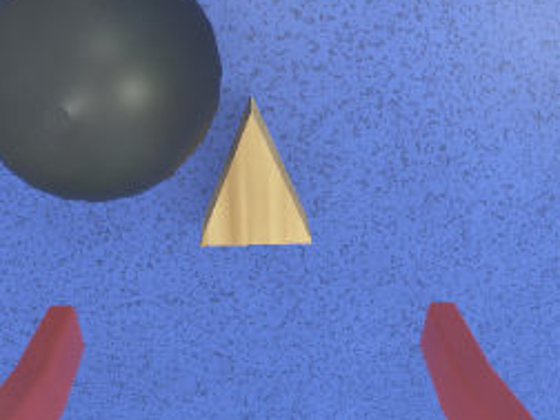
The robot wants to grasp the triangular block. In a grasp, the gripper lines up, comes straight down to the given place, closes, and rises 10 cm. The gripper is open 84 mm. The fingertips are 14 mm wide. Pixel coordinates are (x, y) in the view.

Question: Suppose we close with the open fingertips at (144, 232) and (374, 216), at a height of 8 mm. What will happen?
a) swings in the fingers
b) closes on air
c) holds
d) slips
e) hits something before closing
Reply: c
